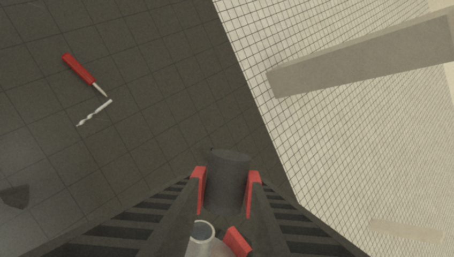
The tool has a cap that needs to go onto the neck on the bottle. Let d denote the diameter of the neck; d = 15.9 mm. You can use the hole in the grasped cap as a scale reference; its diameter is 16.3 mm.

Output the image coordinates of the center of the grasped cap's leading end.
(221, 207)

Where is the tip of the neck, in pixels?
(200, 230)

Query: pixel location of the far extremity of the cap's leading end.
(222, 199)

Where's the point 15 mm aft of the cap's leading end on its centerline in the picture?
(227, 178)

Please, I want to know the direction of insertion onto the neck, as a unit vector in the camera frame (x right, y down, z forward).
[-0.17, 0.87, 0.46]

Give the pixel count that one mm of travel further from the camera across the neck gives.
1.5

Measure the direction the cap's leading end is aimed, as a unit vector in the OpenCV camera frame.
[-0.18, 0.97, 0.15]

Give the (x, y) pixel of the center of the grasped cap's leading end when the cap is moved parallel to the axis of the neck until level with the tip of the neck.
(215, 235)

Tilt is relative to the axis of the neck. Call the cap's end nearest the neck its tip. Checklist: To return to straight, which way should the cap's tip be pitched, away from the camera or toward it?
The tip should be pitched 18.7° away from the camera.

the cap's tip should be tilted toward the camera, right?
no

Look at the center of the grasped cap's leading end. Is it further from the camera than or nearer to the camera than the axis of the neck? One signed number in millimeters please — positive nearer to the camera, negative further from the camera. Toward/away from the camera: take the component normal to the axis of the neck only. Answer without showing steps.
+1

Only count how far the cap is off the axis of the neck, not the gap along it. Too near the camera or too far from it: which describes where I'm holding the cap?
Too near the camera.

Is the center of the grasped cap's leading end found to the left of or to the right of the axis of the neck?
right

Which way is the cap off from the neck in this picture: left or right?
right
